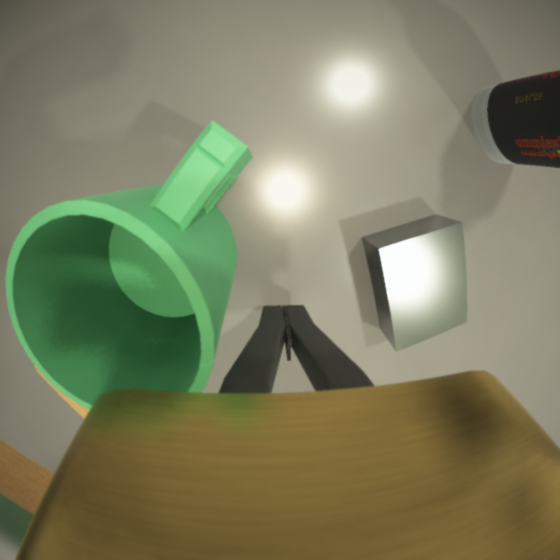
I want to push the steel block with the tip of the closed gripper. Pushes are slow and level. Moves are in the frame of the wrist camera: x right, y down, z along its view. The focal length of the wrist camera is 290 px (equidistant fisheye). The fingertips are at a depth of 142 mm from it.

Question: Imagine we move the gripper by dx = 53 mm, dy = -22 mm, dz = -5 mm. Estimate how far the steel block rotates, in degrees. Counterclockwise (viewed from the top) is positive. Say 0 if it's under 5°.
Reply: -22
